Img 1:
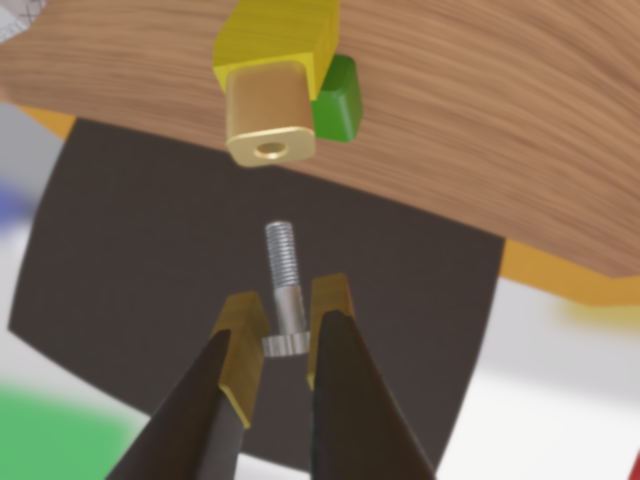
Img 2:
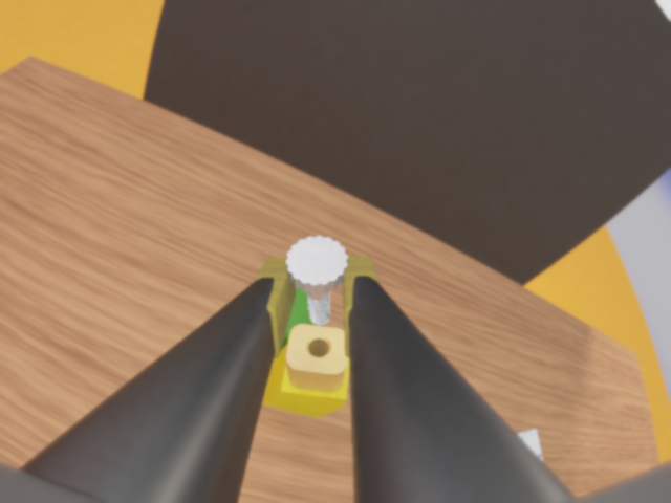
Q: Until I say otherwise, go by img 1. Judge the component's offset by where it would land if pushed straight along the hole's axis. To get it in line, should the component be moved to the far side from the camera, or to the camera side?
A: To the camera side, 1 mm.
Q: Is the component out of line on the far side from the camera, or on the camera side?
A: On the far side from the camera, 1 mm.
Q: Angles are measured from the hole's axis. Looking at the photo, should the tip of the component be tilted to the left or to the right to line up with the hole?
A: To the right.
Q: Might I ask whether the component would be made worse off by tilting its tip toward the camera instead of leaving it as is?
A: No
